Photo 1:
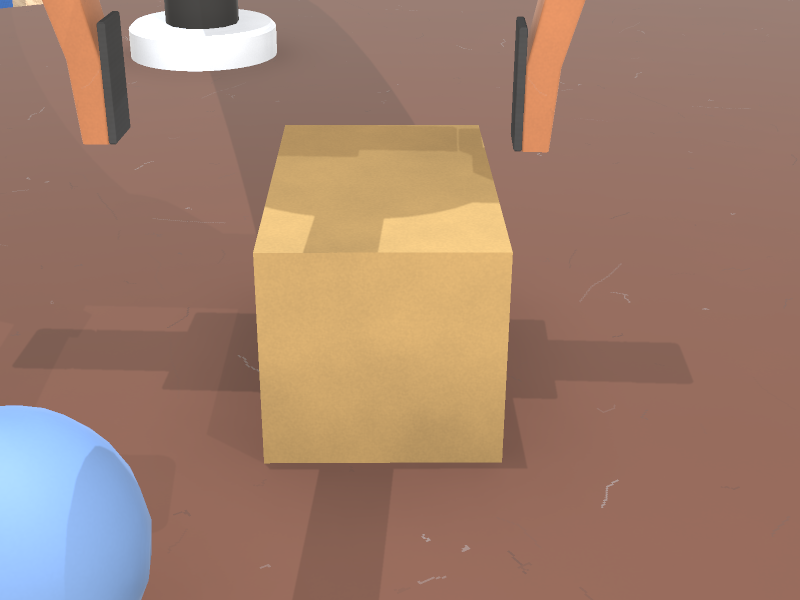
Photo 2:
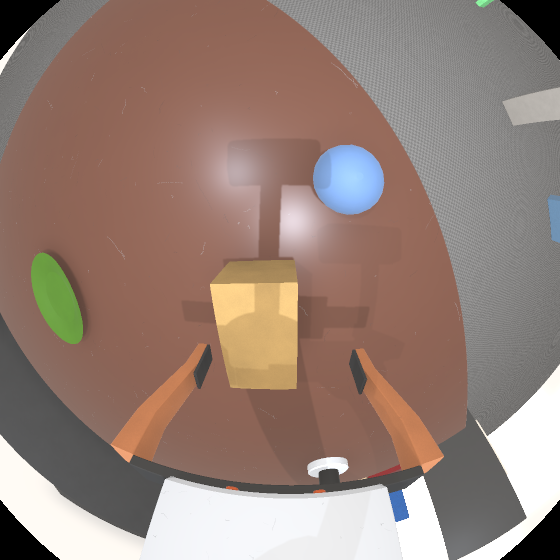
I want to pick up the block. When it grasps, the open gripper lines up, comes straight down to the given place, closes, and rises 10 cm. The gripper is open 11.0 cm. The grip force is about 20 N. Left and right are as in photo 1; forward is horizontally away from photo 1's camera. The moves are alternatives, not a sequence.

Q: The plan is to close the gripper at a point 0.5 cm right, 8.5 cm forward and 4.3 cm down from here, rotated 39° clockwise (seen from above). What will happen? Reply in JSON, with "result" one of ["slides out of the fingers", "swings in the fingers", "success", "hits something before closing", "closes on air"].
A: {"result": "hits something before closing"}

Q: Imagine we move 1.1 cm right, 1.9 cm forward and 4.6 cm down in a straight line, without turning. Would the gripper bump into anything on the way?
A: No

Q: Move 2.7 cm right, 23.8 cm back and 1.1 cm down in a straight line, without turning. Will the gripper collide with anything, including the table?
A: No

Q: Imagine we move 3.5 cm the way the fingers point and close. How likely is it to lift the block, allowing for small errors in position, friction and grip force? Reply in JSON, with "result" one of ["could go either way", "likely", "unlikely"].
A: {"result": "likely"}

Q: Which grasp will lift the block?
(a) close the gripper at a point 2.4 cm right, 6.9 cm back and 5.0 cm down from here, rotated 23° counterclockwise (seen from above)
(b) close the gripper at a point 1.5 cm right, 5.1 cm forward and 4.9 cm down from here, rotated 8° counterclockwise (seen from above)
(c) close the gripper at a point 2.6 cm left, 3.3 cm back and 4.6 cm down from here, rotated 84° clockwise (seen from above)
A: (b)

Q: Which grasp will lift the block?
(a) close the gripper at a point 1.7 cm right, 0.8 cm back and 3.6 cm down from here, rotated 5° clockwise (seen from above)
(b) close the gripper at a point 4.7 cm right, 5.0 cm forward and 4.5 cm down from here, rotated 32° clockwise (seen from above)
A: (a)

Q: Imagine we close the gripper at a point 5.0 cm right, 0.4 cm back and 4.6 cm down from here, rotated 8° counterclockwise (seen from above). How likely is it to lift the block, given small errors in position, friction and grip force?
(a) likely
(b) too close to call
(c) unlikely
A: c

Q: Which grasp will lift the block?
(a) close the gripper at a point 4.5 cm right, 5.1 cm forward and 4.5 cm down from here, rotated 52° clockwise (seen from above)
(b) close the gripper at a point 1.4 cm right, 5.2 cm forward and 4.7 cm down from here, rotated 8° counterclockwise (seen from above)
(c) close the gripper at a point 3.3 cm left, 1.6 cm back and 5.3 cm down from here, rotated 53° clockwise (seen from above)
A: (b)

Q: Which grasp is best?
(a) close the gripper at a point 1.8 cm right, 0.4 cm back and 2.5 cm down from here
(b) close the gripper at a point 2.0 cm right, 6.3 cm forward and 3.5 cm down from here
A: (a)
